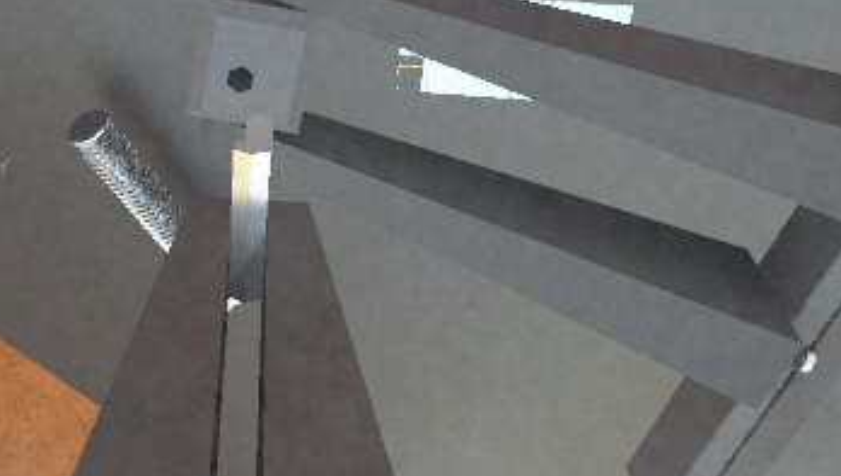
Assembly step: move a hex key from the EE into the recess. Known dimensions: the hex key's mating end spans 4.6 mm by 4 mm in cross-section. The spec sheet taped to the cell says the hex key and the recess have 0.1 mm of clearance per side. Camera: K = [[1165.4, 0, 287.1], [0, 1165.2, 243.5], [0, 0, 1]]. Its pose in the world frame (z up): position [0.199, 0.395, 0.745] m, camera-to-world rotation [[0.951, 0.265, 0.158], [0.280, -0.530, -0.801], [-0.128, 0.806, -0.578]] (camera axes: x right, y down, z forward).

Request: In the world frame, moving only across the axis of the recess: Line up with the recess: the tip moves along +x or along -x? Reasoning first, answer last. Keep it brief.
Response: Move right ≈ -3.5 mm, along [0.97, 0.22, -0.10]
Move farther from the camera ≈ 0.9 mm, along [0.24, -0.88, 0.41]
x: -3.5 × 0.97 + 0.9 × 0.24 = -3.2 mm
So: -x
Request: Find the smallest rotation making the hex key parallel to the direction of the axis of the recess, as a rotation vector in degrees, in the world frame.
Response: [2, 2, -1]
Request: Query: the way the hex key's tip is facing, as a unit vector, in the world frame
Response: [0.03, -0.46, -0.89]
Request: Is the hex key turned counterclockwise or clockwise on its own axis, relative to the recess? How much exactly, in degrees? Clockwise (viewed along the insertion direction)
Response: Counterclockwise, 7°
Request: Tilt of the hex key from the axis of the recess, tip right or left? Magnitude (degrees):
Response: Right, 1°
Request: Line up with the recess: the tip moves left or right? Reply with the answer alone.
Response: Left
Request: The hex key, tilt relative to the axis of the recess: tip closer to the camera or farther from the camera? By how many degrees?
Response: Farther, 3°
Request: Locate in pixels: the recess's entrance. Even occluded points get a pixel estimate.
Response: (240, 79)
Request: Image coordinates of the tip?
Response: (260, 126)
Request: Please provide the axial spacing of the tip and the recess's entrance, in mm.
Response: 20.1 mm
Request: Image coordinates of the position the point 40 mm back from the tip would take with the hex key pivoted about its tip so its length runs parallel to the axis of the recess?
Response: (254, 263)
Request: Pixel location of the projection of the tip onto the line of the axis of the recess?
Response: (236, 130)
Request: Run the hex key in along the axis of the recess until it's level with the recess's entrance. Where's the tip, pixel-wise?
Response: (262, 75)
